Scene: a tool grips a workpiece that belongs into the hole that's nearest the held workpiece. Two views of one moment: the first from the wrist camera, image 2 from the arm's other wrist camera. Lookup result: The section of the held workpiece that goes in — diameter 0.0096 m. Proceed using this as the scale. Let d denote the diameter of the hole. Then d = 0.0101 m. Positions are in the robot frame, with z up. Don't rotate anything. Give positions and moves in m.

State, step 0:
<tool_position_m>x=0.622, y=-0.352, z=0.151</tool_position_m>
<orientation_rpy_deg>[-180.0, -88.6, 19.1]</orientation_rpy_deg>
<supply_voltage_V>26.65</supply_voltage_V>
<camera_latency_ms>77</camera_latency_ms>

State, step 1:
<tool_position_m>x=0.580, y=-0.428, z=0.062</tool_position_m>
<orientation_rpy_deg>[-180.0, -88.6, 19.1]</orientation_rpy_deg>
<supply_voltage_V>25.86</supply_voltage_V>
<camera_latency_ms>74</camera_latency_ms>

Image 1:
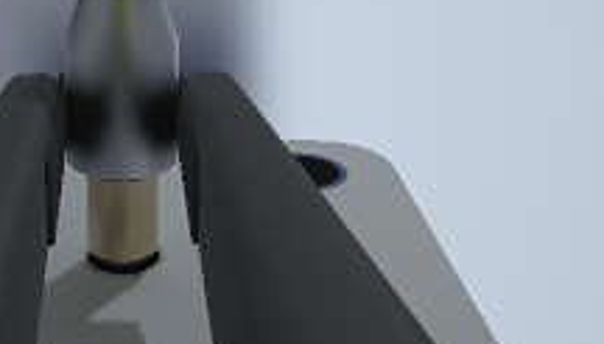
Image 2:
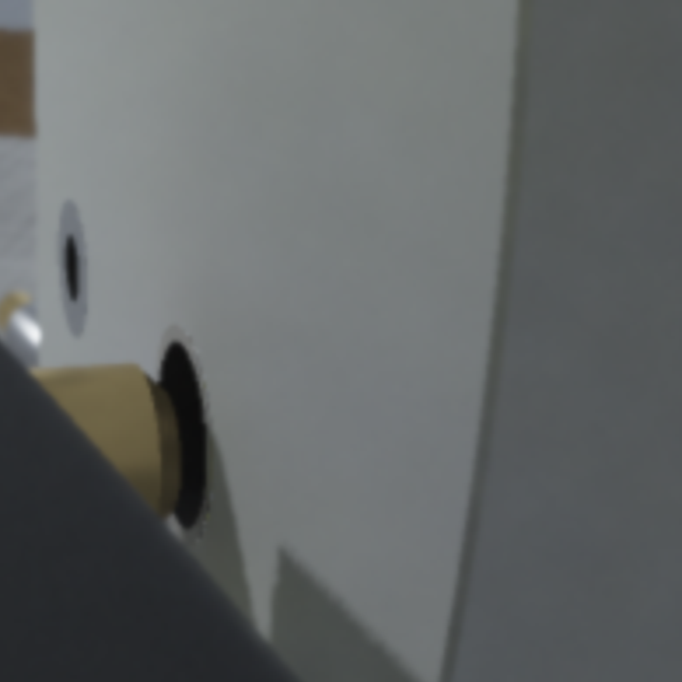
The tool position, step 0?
x=0.622, y=-0.352, z=0.151
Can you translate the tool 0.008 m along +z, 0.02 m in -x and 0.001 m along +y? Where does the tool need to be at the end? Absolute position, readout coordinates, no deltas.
x=0.560, y=-0.427, z=0.070
